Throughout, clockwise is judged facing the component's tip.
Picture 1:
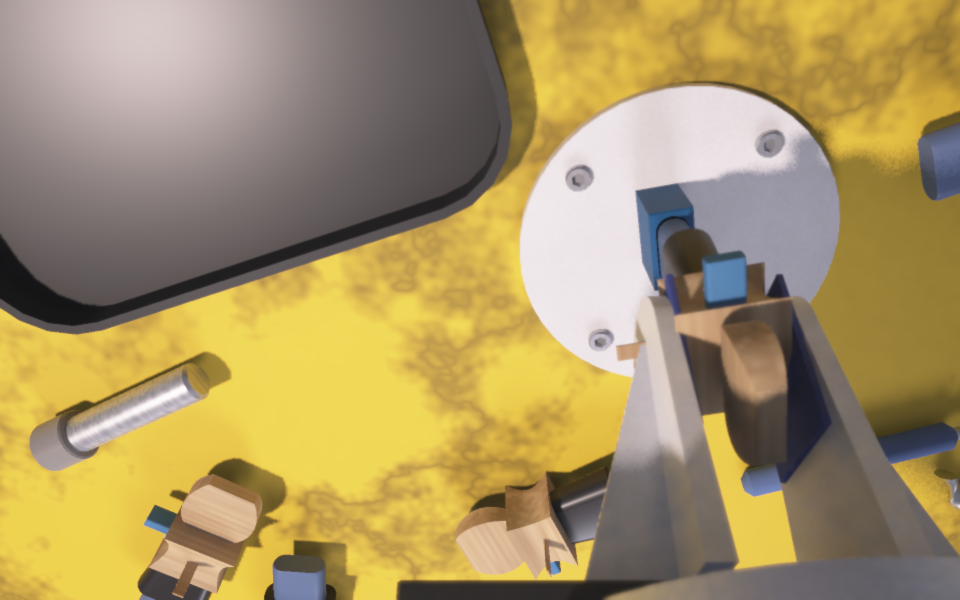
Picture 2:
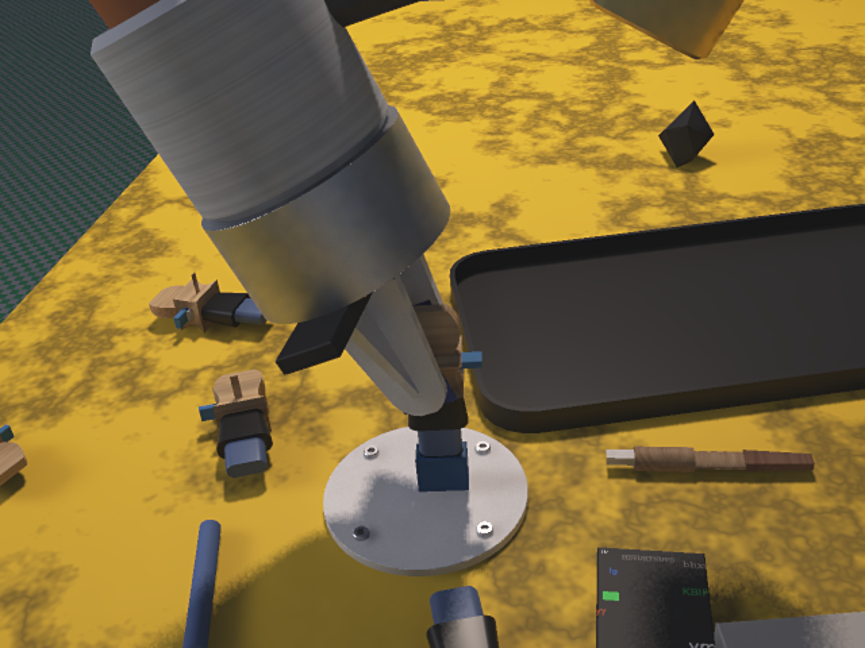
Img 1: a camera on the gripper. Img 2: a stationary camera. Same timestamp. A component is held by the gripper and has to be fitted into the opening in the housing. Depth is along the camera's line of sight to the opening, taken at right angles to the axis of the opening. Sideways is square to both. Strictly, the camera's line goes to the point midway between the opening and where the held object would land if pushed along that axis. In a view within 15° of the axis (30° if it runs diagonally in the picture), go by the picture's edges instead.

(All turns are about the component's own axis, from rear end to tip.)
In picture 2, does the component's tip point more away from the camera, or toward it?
away
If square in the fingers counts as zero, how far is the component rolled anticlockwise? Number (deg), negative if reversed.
-11
